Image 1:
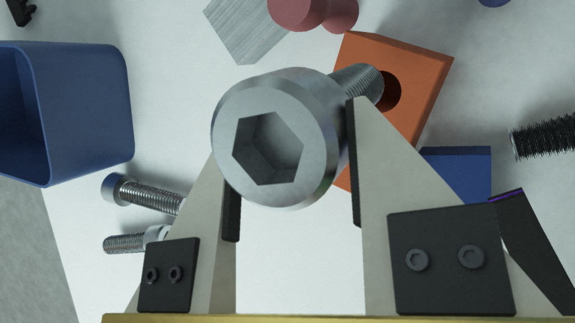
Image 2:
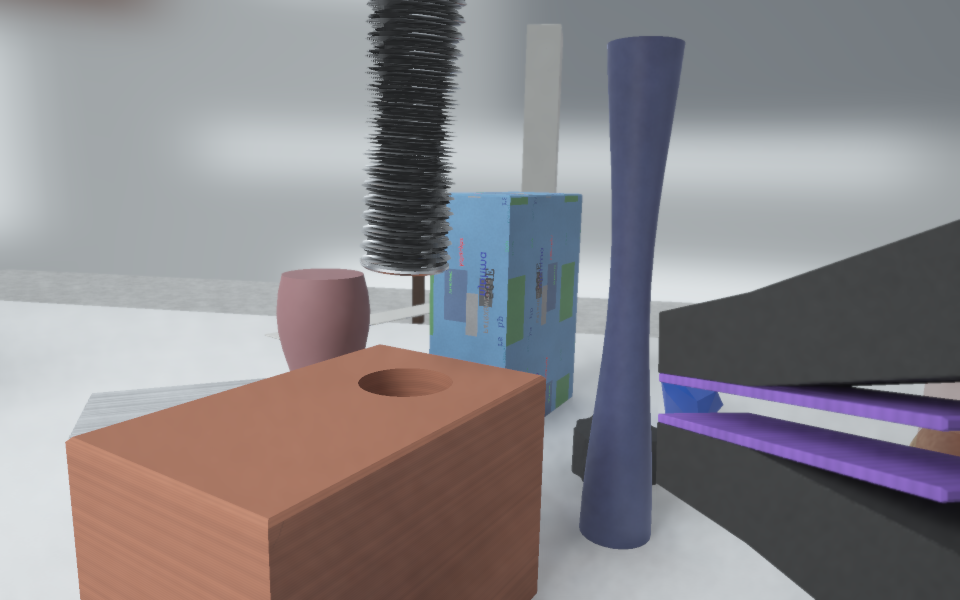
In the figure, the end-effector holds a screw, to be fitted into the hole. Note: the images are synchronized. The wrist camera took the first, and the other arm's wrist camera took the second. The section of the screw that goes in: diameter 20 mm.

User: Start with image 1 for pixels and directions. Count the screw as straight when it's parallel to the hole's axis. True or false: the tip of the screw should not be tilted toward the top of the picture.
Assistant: True
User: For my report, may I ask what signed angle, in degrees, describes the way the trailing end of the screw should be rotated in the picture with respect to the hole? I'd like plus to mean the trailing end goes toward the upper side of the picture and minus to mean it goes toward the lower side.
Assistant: +3°
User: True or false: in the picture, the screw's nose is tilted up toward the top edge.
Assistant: True
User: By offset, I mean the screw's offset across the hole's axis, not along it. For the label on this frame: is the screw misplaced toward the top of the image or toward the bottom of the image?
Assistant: Top
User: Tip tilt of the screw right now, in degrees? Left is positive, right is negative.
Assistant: +4°
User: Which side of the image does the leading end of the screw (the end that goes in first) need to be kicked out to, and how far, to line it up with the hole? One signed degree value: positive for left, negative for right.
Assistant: -4°
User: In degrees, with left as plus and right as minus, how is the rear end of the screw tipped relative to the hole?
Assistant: -4°
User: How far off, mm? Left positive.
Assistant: 2.3 mm
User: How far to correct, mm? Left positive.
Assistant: -2.3 mm
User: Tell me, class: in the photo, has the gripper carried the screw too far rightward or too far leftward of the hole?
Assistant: It has carried it too far leftward.
